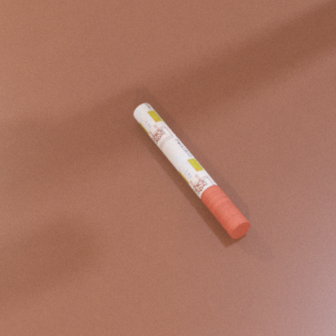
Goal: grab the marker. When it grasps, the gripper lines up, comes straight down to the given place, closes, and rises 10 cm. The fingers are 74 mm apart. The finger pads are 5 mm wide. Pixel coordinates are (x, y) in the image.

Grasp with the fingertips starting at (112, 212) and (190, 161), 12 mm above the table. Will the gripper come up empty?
Yes.
